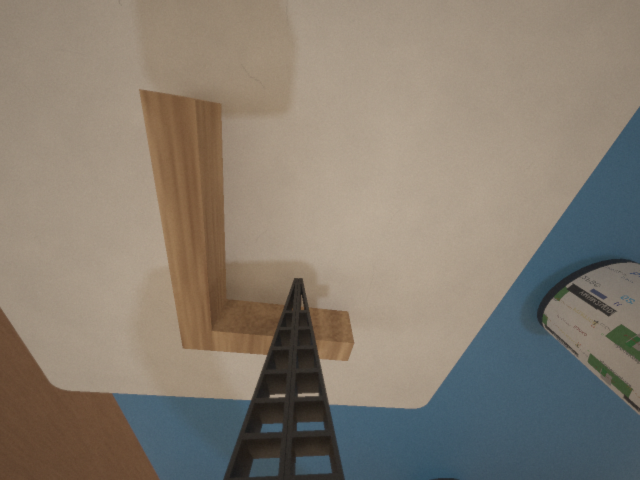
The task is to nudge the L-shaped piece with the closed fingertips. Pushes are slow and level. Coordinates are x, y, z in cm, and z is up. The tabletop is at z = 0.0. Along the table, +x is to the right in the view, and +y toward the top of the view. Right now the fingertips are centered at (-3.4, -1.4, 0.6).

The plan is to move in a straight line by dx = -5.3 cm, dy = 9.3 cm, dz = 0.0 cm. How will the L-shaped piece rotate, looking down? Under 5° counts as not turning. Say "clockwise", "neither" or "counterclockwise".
counterclockwise

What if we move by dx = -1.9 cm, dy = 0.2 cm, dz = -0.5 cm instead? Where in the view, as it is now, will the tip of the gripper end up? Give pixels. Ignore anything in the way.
(270, 278)
